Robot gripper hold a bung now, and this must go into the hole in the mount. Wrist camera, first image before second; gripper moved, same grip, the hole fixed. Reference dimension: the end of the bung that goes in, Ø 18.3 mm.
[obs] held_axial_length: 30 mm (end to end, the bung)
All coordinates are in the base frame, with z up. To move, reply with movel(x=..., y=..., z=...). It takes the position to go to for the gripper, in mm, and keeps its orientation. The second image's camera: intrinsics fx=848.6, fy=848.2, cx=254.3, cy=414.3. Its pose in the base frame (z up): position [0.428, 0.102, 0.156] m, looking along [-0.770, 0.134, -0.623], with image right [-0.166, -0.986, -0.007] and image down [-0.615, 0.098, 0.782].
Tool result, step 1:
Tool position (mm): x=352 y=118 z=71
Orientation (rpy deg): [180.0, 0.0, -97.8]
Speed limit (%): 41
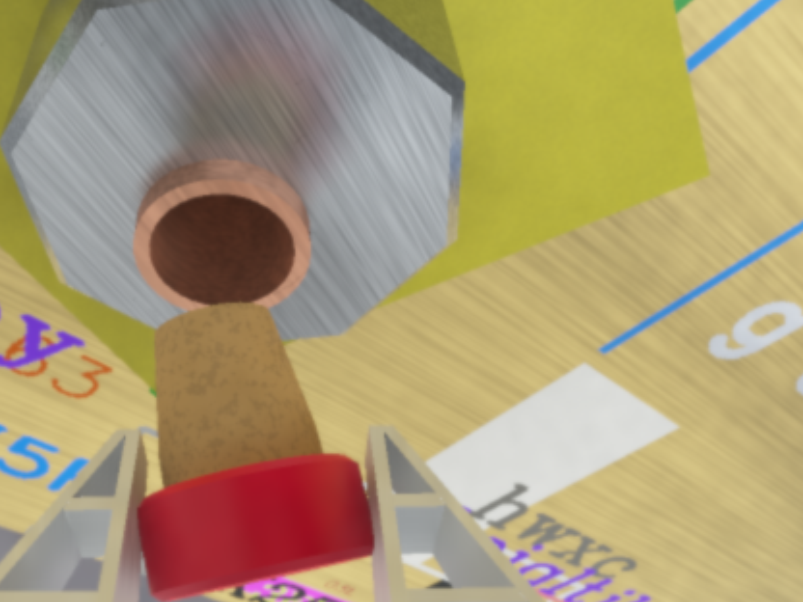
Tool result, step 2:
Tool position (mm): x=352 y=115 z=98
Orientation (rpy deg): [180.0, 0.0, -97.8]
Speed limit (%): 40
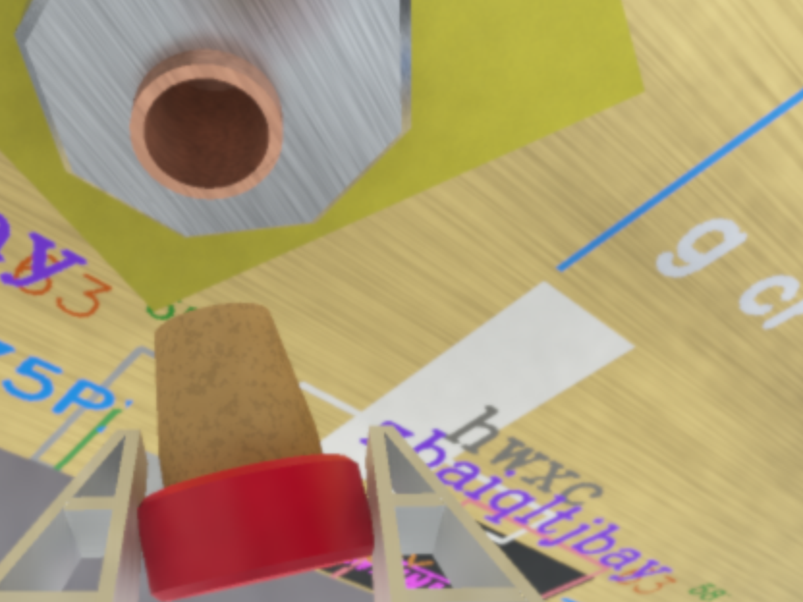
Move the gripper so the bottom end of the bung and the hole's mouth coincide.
movel(x=350, y=118, z=55)

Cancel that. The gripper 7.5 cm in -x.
movel(x=277, y=115, z=98)

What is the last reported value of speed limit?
40%
